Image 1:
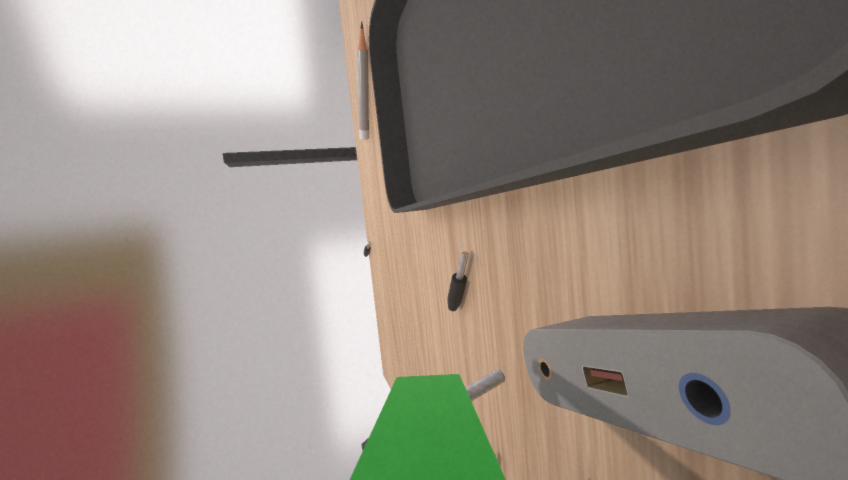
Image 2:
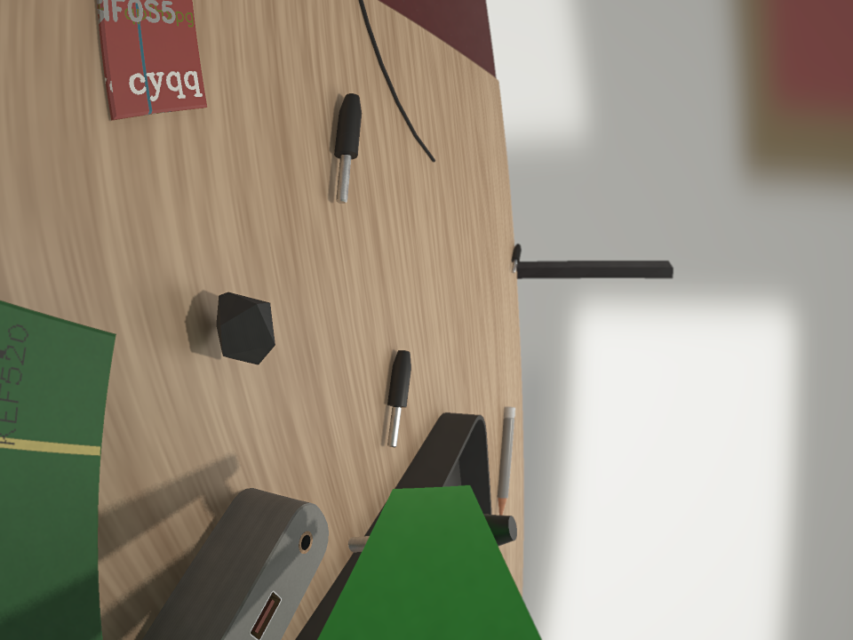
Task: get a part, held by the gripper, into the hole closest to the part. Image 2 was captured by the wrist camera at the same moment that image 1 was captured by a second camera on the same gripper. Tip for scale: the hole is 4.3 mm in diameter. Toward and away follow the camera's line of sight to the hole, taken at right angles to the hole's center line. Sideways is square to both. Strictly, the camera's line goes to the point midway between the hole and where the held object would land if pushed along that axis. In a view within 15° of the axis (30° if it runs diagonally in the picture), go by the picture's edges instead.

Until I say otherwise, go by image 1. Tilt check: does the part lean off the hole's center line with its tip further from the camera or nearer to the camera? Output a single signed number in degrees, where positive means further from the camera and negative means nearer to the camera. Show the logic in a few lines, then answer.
If it were straight, the part would be seen about 65° from end-on
It's seen about 76° from end-on
Its back end leans 76 - 65 = 11° further from the camera, so its tip points nearer to the camera
Answer: -11
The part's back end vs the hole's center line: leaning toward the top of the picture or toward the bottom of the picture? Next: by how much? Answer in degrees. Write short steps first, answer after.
Tip at (502, 374)
10 mm back along its center line: (472, 391)
If it were straight, that would be at (471, 382)
The difference has a component of 9.1 px toward the bottom of the picture
At about 3.89 px/mm, that's 9.1 / 3.89 = 2.3 mm
Its back end leans asin(2.3 / 10) = 13° that way, so its tip points toward the top of the picture
Answer: down, 13°
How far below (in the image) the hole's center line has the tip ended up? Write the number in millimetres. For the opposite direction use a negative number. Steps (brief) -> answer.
Tip at (502, 374), hole at (545, 369)
Gap along the axis ≈ 12.0 mm
Pushed straight in, it lands at (537, 364)
Its miss has a component of 6.3 px toward the top of the picture
Scale that way ≈ 3.73 px/mm
Offset = 6.3 / 3.73 = 1.7 mm
Answer: -1.7
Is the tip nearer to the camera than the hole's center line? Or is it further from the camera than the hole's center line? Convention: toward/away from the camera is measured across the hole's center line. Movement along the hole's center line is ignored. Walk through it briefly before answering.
Image 1: tip at (502, 374), hole at (545, 369)
Image 2: tip at (351, 544), hole at (305, 542)
Let g be the gap along the axis, d the offset away from image 1's camera, and s the offset downward in image 1
s ≈ -1.7 mm
In image 1 it looks 11.7 mm out along the axis: 0.85 g + 0.52 d = 11.7
In image 2 it looks -2.6 mm across the axis (down is positive): -0.98 d - 0.17 s = -2.6
Solving: g = 12.0 mm, d = 2.9 mm
Answer: further
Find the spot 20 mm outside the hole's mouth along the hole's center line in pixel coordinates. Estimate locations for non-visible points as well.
(483, 386)
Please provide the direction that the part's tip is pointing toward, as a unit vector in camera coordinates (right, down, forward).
[0.89, -0.41, 0.22]
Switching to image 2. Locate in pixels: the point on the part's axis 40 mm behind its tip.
(501, 529)
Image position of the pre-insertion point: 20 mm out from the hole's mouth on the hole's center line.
(374, 560)
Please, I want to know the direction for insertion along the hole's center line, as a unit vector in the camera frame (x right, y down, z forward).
[-0.93, -0.01, 0.36]
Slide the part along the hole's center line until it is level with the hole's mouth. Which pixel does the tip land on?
(312, 534)
